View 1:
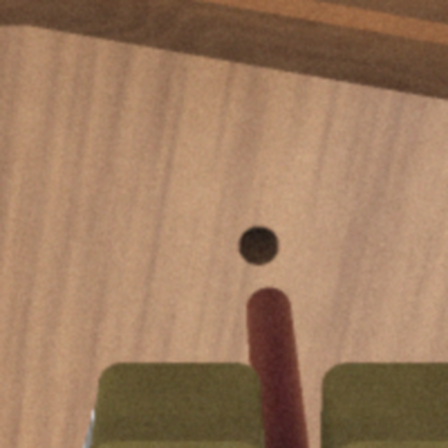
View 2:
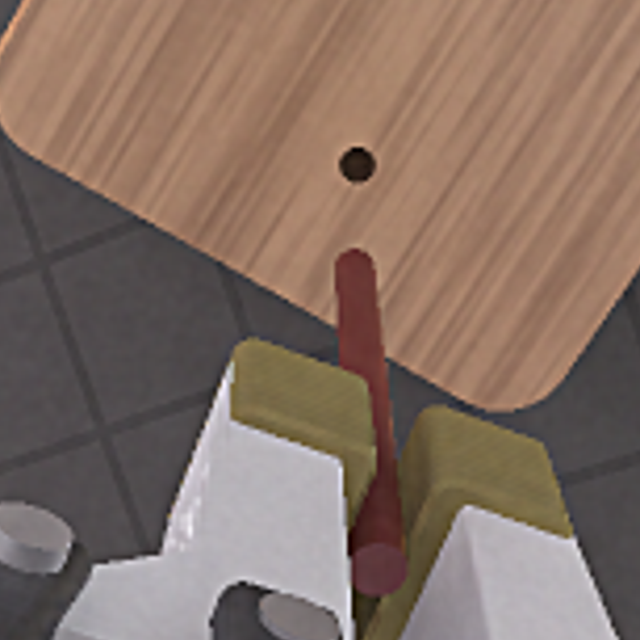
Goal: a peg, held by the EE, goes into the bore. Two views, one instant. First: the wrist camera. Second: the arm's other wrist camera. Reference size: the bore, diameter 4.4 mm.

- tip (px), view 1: (268, 309)
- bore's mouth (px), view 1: (258, 245)
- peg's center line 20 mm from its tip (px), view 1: (275, 383)
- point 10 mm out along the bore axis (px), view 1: (261, 275)
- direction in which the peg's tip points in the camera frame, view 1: [0.00, -0.39, 0.92]
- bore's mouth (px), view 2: (357, 165)
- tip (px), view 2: (354, 268)
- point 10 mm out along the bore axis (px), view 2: (361, 186)
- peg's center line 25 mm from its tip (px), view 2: (361, 356)
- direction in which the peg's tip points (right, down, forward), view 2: [0.01, -0.44, 0.90]
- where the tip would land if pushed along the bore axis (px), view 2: (345, 192)
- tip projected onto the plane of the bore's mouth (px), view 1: (260, 212)

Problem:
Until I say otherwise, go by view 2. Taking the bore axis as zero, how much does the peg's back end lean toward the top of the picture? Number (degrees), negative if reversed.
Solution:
-1

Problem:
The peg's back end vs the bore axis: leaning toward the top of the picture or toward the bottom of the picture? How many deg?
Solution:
1° down

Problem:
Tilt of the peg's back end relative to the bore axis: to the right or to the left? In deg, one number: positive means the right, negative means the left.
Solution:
-1

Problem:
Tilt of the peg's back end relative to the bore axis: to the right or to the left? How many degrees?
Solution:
1° left

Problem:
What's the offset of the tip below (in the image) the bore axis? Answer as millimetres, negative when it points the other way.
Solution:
+3.4

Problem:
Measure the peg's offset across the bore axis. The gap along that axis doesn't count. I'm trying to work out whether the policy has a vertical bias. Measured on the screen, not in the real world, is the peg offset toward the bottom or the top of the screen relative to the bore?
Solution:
Bottom
